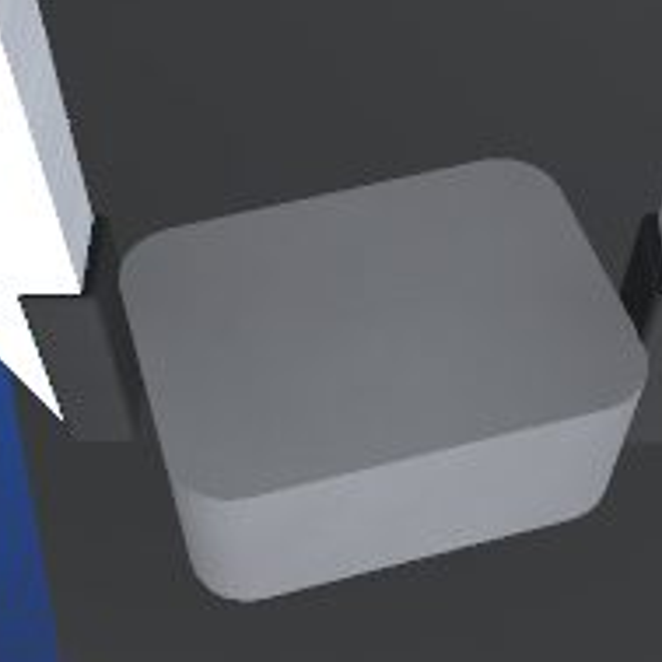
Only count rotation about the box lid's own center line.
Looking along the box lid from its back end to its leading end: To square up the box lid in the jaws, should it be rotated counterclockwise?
No
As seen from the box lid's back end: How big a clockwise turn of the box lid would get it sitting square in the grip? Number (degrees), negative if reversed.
17
